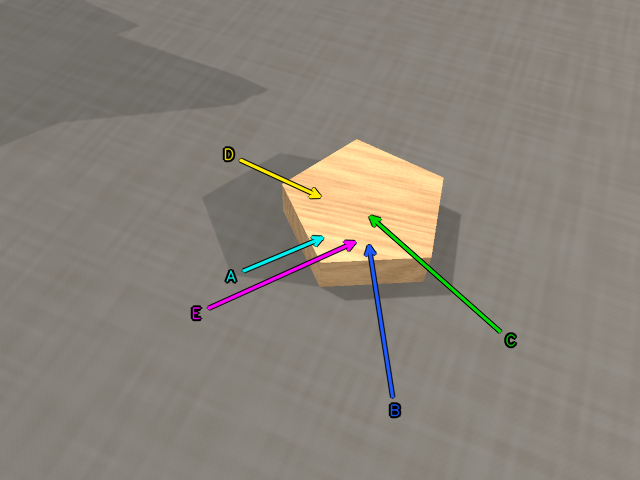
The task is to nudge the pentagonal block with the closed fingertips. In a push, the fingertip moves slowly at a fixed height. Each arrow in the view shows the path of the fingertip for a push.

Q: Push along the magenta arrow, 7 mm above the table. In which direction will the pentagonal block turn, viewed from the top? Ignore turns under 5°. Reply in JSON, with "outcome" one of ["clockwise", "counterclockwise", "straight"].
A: {"outcome": "counterclockwise"}
